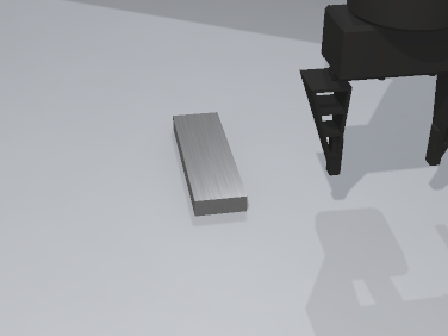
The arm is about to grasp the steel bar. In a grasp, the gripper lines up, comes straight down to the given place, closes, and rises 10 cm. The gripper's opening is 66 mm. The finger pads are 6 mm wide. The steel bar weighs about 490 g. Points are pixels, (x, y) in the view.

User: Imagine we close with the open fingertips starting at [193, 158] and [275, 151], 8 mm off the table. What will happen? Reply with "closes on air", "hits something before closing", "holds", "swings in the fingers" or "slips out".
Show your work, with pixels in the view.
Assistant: Way in: a finger hits the steel bar at [183, 157].
Answer: hits something before closing
